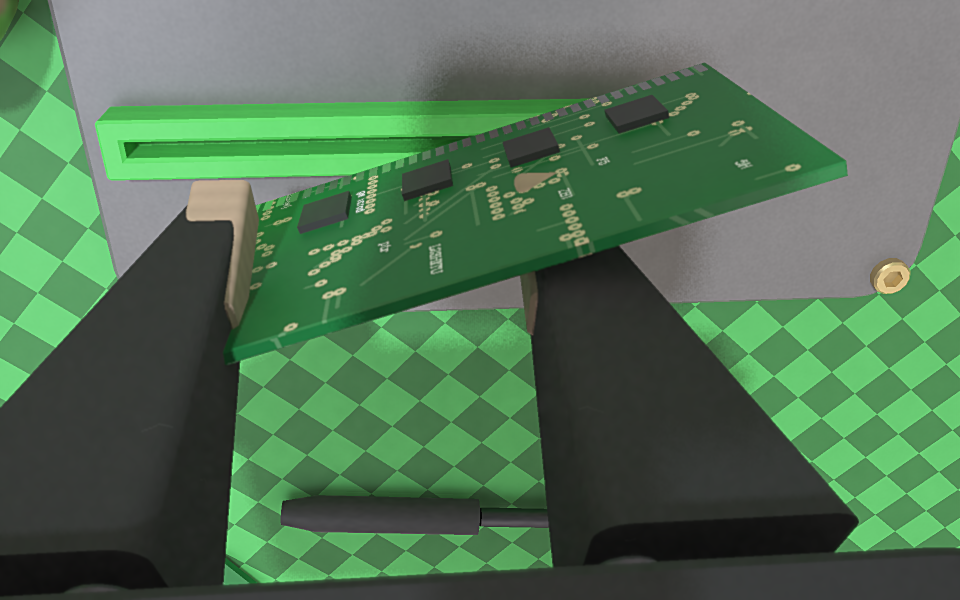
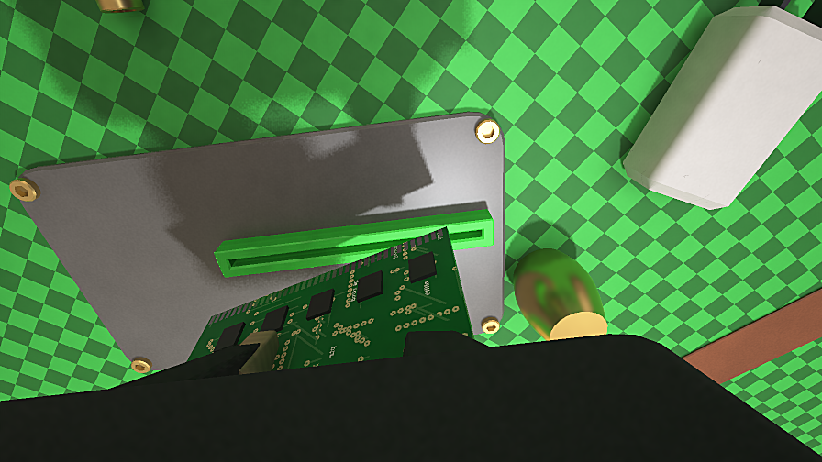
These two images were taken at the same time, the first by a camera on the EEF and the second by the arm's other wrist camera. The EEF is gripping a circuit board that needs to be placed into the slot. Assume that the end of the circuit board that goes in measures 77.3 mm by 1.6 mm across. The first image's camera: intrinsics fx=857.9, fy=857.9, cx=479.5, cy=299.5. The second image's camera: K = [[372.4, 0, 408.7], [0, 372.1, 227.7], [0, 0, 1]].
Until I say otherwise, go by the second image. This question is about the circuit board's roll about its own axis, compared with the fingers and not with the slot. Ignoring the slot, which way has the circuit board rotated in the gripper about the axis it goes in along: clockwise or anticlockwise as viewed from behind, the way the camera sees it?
anticlockwise

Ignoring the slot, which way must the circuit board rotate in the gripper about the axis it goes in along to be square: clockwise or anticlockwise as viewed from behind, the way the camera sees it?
clockwise

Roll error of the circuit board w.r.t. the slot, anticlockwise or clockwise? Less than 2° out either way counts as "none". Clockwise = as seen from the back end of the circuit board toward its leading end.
anticlockwise

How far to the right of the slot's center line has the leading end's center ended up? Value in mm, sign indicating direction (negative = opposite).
-7.4

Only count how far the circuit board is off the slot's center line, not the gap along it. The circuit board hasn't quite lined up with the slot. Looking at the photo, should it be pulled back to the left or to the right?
It should be pulled back to the right.

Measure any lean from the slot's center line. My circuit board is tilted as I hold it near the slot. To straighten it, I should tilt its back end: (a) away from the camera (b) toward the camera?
b

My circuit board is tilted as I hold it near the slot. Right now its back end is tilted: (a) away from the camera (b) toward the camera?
a

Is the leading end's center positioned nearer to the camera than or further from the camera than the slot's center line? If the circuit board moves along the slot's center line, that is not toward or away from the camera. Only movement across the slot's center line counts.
further

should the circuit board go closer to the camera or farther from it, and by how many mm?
closer to the camera, 5.8 mm

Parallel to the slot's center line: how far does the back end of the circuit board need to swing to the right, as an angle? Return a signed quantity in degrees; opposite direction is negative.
-1.3

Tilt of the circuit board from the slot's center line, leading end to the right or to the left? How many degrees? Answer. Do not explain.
left, 1.3°

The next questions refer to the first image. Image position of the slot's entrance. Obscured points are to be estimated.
(384, 146)

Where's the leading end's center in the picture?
(445, 150)

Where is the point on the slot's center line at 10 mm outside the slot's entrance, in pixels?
(382, 172)

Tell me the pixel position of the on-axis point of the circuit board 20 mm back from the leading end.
(451, 199)

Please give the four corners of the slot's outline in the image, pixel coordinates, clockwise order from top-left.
(127, 143), (631, 134), (629, 149), (130, 159)

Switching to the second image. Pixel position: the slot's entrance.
(354, 249)

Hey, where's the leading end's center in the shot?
(322, 275)

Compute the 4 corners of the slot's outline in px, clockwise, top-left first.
(230, 260), (479, 230), (479, 238), (233, 267)

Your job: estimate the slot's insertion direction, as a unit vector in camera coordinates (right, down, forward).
[-0.04, -0.48, 0.88]

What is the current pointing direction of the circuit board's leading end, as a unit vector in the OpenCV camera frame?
[-0.04, -0.54, 0.84]

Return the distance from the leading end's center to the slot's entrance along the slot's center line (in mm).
8.4 mm

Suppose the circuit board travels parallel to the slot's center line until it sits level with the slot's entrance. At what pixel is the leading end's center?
(327, 259)

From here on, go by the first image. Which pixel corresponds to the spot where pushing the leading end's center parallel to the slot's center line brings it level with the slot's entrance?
(443, 130)
